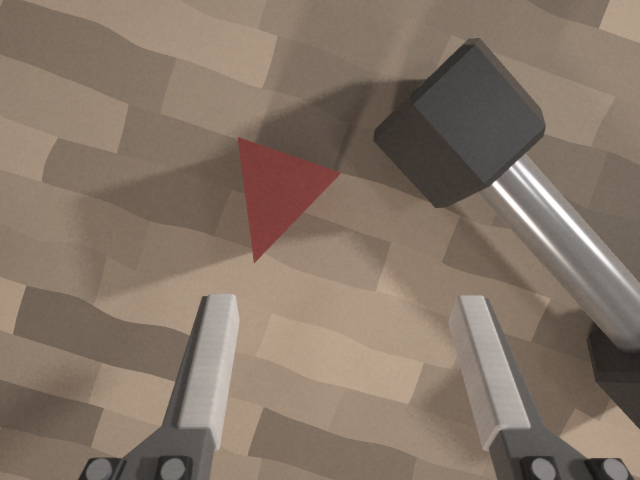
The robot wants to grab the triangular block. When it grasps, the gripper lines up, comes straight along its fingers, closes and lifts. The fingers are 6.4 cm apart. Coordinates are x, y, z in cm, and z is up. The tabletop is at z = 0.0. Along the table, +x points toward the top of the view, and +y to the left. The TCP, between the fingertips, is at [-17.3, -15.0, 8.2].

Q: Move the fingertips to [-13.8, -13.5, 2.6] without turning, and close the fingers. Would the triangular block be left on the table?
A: No

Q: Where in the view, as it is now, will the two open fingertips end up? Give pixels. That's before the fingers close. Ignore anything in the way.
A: [222, 188] and [377, 189]

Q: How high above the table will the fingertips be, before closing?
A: 2.6 cm
